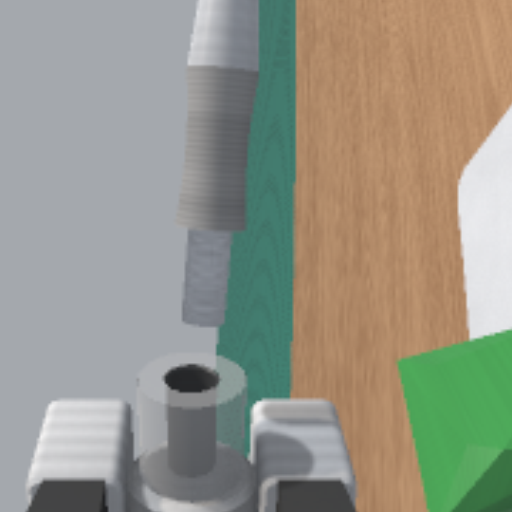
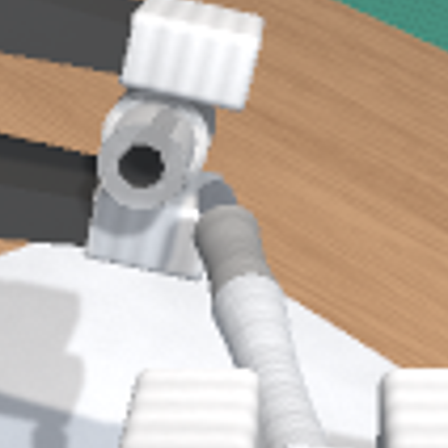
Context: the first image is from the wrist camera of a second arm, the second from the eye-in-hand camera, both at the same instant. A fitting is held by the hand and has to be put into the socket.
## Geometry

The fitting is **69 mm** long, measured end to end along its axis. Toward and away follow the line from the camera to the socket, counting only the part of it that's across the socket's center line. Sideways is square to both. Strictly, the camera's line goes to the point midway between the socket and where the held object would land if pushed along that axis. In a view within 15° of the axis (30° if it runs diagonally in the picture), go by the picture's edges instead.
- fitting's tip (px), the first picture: (202, 321)
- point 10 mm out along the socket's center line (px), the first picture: (191, 282)
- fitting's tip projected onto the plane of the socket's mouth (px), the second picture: (215, 193)
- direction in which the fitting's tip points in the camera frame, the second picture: [-0.22, -0.58, 0.79]
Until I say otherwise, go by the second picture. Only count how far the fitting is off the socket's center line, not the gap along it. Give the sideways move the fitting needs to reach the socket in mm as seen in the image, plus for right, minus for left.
-9.2 mm
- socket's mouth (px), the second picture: (141, 166)
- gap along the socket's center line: 1.5 mm
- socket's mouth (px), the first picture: (191, 378)
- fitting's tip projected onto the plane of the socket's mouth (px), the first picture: (202, 334)
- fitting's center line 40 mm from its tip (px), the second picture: (273, 385)
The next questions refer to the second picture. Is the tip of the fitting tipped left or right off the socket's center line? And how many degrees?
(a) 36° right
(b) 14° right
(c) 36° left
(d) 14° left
d
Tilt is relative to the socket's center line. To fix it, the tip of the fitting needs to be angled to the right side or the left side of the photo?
It needs to be angled to the right side.
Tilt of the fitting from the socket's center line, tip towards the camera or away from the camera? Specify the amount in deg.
towards, 2°
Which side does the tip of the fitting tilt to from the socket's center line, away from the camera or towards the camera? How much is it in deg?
towards, 2°
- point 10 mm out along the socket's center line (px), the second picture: (127, 191)
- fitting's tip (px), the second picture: (214, 197)
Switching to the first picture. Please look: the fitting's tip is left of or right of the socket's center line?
right
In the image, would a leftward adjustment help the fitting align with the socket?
Yes
